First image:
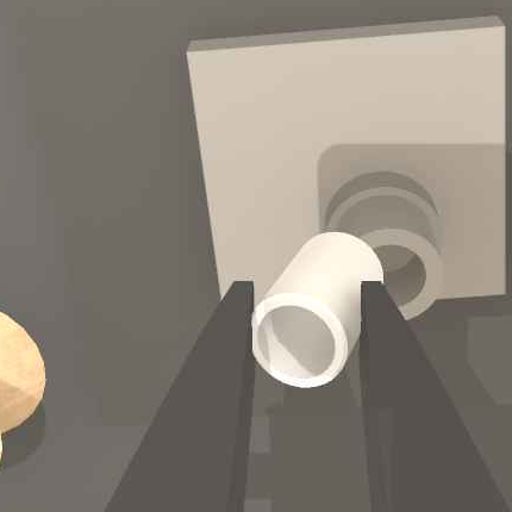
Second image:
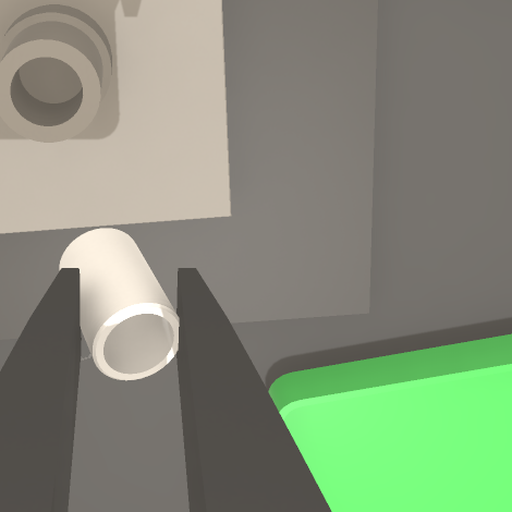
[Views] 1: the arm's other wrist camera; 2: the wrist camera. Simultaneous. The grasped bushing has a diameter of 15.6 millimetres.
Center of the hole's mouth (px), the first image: (389, 276)
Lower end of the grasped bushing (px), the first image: (339, 274)
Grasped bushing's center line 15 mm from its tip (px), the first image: (313, 313)
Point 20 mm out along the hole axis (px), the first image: (398, 328)
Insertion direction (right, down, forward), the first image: [0.00, -0.39, 0.92]
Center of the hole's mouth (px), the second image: (46, 92)
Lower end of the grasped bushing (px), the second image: (99, 263)
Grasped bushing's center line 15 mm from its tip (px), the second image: (122, 310)
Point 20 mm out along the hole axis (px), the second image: (37, 123)
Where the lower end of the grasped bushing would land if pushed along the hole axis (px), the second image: (104, 184)
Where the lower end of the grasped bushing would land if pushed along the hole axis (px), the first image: (333, 185)
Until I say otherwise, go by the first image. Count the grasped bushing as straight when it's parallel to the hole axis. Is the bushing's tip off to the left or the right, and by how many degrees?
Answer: The right, 16°
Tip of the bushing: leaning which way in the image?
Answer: Right
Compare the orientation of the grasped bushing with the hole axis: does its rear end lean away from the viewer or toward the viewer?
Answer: Toward
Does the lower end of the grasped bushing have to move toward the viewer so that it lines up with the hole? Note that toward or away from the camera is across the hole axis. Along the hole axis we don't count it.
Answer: No
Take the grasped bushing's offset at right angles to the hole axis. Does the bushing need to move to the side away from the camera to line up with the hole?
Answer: Yes
